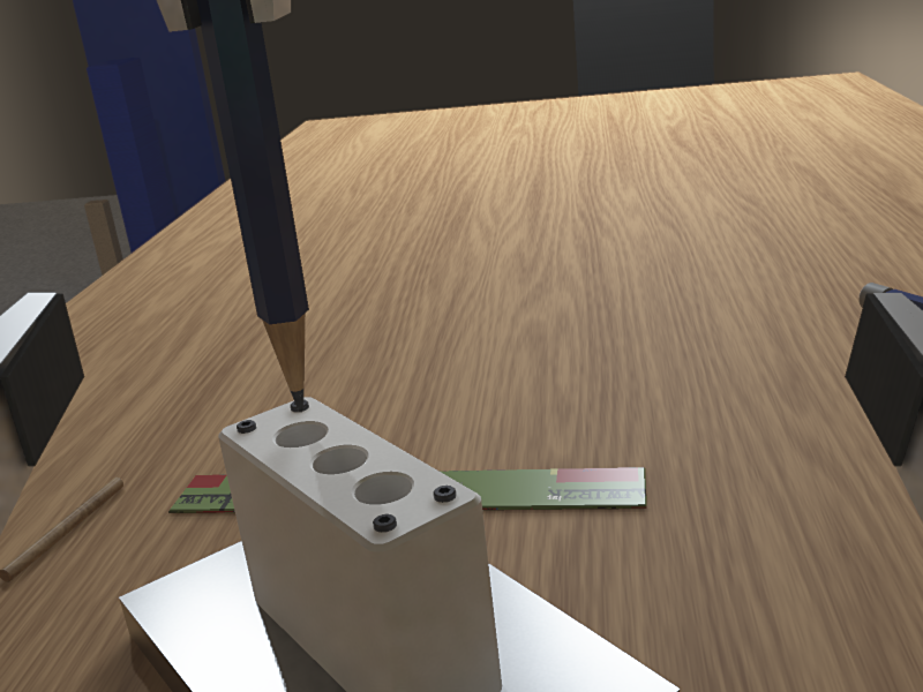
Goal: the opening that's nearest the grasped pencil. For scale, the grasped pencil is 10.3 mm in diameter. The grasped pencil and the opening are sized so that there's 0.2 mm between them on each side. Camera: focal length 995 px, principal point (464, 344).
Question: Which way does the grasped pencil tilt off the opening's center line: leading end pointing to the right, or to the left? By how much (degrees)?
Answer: 0°
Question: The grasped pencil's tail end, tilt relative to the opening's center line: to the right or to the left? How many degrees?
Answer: 0°
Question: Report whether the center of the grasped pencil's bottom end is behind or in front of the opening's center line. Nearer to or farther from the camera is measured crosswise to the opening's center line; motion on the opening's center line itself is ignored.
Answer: behind
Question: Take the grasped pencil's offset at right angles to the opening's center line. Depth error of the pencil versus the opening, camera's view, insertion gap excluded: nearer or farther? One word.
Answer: farther
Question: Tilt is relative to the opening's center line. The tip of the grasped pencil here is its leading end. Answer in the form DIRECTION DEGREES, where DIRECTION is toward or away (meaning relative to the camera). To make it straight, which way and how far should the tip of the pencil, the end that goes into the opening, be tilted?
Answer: toward 6
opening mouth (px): (300, 434)
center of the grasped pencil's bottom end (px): (300, 411)
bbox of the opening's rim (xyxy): [274, 422, 325, 446]
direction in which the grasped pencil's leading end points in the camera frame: [0.08, 0.88, 0.47]
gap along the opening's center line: 3.8 mm
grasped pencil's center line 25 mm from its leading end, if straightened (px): (280, 300)
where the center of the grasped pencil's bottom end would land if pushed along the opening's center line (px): (303, 427)
